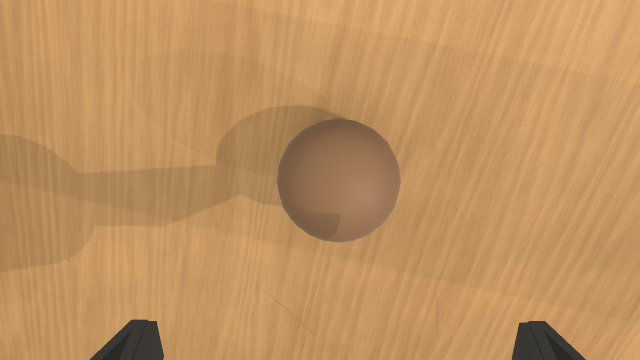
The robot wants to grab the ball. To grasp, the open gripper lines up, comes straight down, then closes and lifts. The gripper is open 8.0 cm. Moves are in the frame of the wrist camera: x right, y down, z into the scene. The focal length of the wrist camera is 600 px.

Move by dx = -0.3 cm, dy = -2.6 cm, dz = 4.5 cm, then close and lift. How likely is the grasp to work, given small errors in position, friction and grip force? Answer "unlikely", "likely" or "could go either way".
unlikely
